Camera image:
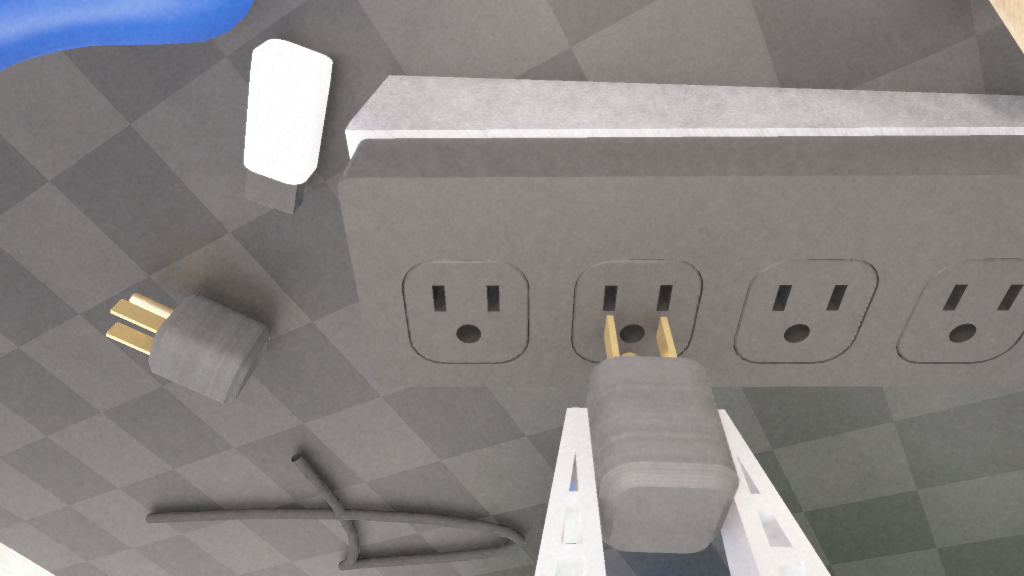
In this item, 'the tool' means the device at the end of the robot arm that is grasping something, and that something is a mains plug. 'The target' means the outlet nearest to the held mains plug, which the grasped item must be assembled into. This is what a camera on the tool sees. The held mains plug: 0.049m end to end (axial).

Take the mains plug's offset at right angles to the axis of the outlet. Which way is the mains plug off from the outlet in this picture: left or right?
left
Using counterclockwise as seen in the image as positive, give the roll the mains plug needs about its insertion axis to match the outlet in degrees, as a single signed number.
2
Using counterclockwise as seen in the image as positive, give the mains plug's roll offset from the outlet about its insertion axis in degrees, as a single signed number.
-2
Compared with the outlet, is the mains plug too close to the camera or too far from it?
Too far
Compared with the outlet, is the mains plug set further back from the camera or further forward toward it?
Further back
